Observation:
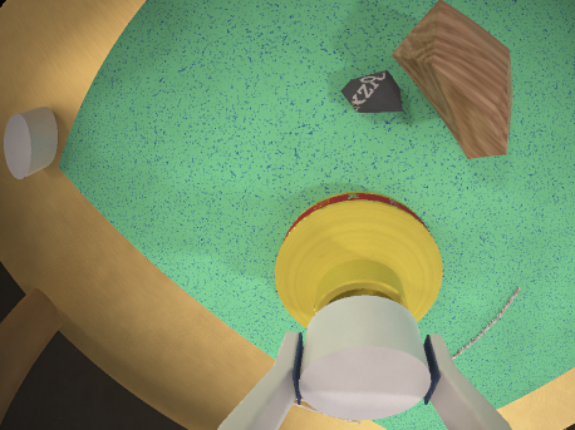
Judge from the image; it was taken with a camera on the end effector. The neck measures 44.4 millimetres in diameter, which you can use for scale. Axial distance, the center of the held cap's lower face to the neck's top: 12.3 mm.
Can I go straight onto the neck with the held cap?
Yes. It's lined up and straight, so guide it straight on.
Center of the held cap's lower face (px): (362, 339)
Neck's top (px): (361, 320)
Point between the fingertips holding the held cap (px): (363, 350)
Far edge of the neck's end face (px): (363, 350)
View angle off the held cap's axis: 47°
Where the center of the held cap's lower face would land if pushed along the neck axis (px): (361, 320)
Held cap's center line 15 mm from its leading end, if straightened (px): (364, 367)
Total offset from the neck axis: 0.0 mm
